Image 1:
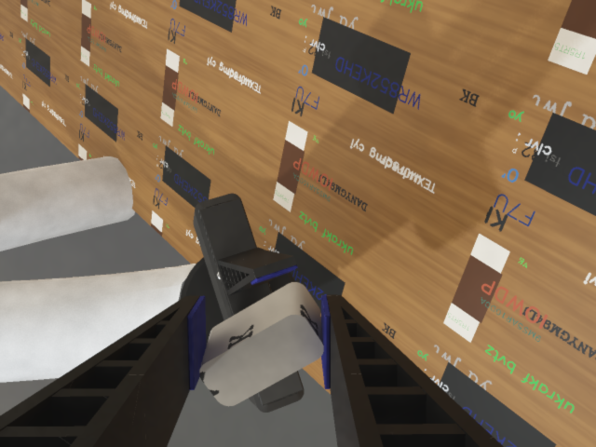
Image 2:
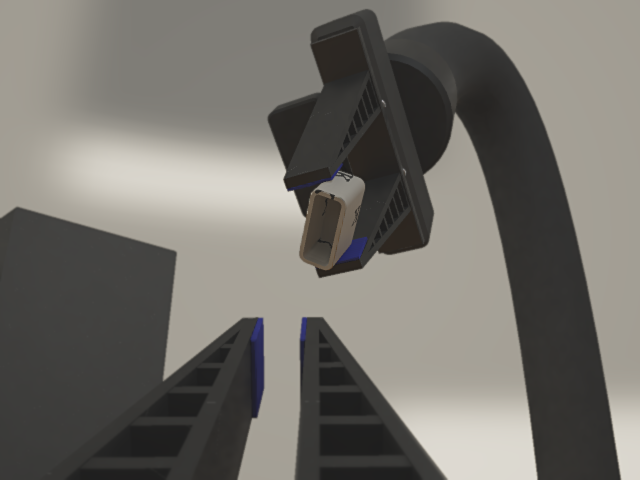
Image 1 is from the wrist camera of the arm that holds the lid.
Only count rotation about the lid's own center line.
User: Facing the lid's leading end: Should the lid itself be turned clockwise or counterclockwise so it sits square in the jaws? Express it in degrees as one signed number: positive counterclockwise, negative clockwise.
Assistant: +32
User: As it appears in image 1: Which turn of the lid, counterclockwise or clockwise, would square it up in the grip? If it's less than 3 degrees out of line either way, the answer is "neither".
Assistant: Clockwise
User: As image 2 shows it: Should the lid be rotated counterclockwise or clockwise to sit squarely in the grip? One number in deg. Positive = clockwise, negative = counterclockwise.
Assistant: -32
